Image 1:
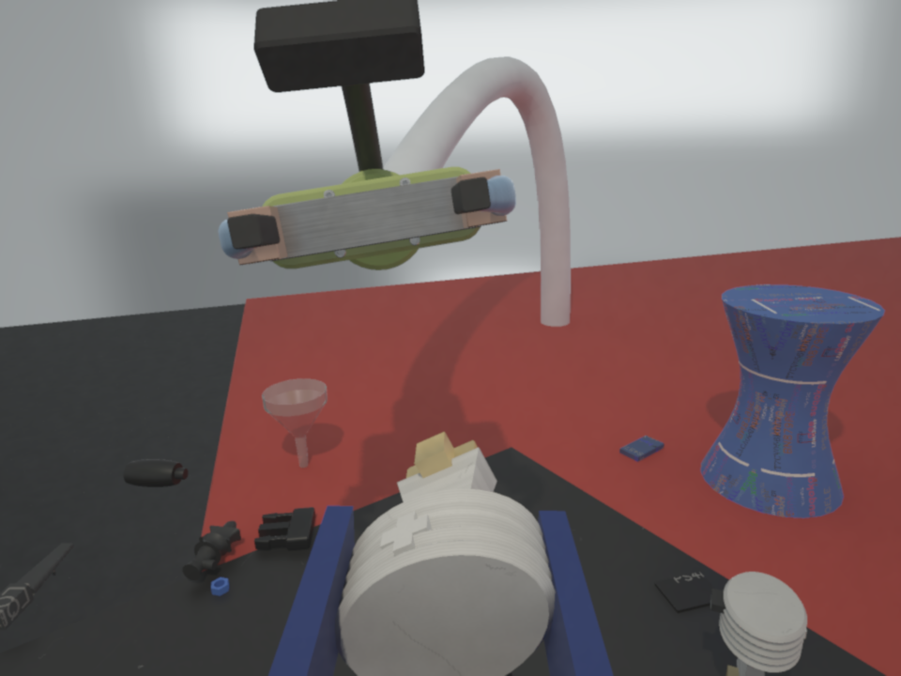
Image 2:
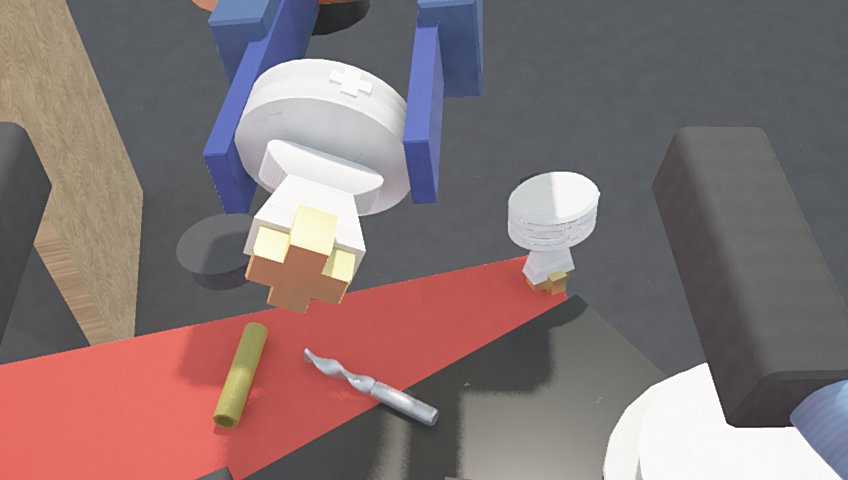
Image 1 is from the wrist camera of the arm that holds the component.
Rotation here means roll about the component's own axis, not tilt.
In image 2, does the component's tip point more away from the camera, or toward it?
Toward

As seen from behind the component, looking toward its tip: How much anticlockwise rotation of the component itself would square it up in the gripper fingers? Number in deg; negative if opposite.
-28

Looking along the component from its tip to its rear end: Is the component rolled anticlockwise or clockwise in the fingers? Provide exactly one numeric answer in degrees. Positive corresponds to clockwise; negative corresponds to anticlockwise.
+28

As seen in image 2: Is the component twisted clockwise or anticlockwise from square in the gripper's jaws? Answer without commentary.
Clockwise

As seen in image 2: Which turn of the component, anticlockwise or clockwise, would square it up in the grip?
Anticlockwise
